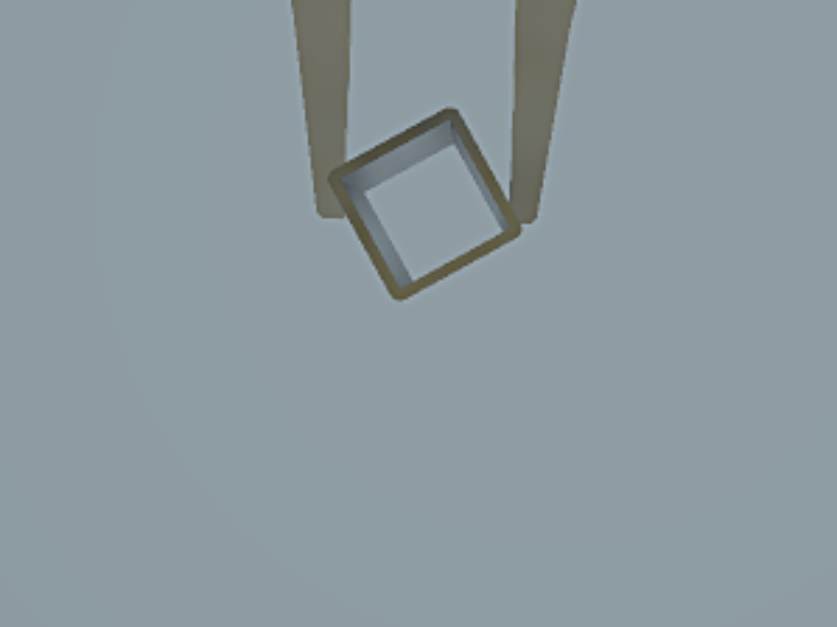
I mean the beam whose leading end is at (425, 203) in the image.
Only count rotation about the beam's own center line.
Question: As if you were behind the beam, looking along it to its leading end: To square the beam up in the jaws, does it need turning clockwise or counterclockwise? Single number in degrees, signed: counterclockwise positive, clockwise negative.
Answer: 30
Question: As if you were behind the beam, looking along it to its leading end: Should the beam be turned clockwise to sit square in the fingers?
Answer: no
